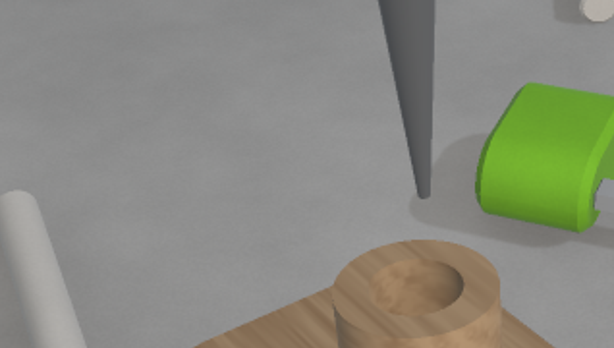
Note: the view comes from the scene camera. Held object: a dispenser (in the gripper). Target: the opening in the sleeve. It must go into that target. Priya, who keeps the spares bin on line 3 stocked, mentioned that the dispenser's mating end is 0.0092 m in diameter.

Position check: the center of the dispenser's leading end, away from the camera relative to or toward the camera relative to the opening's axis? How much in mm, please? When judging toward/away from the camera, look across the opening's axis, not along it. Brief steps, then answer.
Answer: Tip at [424, 195], opening at [415, 286]
Gap along the axis ≈ 16.6 mm
Pushed straight in, it lands at [431, 287]
Its miss has a component of 2.2 px toward the camera
Scale that way ≈ 3.81 px/mm
Offset = 2.2 / 3.81 = 0.6 mm
=> Toward, 0.6 mm
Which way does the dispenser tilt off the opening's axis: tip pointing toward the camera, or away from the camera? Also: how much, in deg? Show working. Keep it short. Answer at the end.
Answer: If it were straight, the dispenser would be seen about 58° from end-on
It's seen about 58° from end-on
Its back end leans 58 - 58 = 0°
=> 0°
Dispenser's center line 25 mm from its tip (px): [410, 40]
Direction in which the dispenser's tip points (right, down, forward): [0.12, 0.82, 0.56]
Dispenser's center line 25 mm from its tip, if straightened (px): [411, 39]
